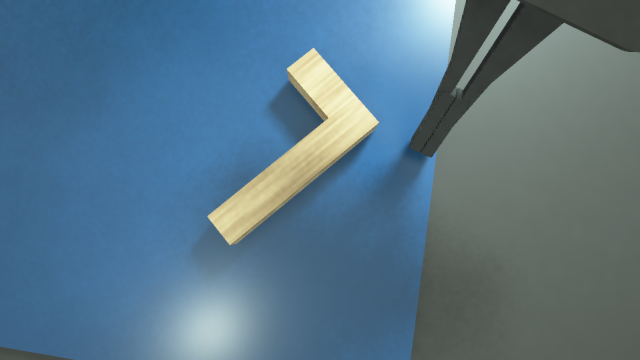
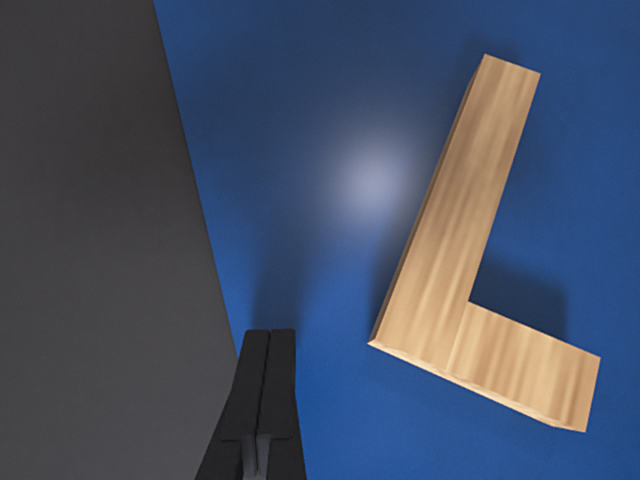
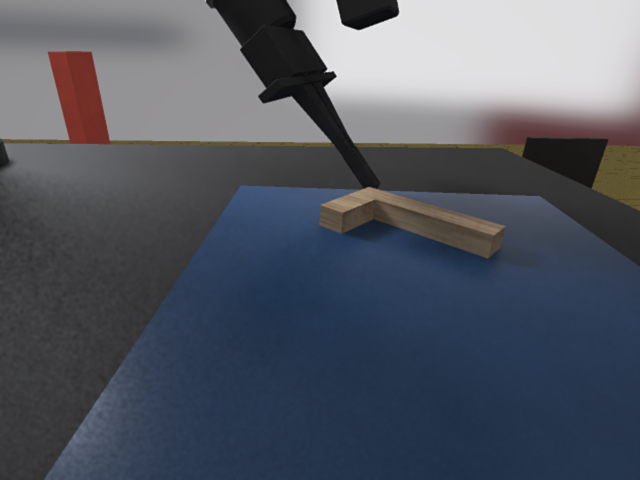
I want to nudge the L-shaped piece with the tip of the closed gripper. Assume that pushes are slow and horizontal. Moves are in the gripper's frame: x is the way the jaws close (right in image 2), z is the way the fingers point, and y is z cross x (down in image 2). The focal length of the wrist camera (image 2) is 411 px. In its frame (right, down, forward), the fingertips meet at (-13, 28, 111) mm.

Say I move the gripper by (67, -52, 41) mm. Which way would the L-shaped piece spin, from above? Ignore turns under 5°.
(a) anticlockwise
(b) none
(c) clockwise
c
